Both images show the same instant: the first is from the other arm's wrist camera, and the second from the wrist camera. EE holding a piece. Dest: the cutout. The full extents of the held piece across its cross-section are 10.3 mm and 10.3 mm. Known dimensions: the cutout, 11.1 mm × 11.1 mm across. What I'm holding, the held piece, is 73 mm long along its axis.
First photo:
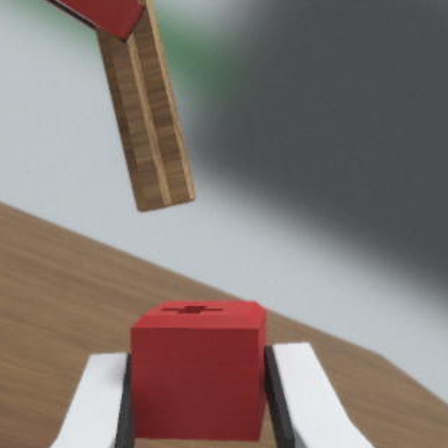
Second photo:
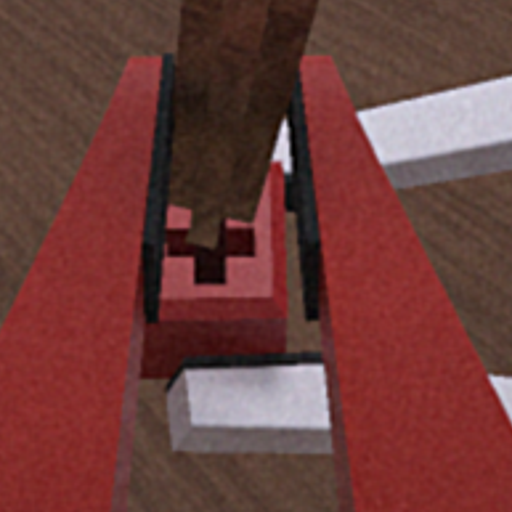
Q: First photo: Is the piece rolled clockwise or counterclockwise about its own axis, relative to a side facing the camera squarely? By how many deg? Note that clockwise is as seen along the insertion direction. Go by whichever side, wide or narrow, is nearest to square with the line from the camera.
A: 22 deg clockwise
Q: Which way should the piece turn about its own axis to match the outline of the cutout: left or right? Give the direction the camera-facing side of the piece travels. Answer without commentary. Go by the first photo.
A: Right
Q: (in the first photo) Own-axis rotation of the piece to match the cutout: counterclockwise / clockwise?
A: Counterclockwise
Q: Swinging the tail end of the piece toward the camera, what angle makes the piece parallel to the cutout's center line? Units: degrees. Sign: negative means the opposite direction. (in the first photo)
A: -2
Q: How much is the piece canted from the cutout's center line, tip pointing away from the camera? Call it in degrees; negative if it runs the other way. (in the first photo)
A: 2
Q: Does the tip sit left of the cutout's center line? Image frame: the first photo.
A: Yes
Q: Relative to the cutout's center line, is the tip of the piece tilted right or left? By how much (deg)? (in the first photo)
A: 12 deg right
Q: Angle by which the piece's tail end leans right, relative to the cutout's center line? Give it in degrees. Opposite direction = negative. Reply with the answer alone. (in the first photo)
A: -12
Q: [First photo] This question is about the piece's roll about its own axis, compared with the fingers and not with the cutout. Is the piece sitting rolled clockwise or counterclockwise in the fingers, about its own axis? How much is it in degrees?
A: 13 deg clockwise
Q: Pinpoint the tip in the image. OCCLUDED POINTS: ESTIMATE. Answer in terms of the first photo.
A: [167, 207]
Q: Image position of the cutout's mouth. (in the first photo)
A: [192, 309]
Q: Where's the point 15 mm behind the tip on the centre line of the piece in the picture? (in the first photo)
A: [148, 123]
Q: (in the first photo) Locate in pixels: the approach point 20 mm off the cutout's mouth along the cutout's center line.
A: [190, 197]
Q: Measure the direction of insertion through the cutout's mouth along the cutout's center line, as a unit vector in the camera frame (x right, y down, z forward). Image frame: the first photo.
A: [0.01, 1.00, 0.05]
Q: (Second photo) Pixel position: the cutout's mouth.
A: [210, 242]
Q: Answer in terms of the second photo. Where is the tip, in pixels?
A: [211, 201]
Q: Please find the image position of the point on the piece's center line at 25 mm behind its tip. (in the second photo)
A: [225, 128]
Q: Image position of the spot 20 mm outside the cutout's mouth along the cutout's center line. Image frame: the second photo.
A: [208, 161]
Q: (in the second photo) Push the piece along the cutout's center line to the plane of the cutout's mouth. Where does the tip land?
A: [213, 273]
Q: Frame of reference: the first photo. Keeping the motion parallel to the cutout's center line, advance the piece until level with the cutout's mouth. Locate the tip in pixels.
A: [168, 309]
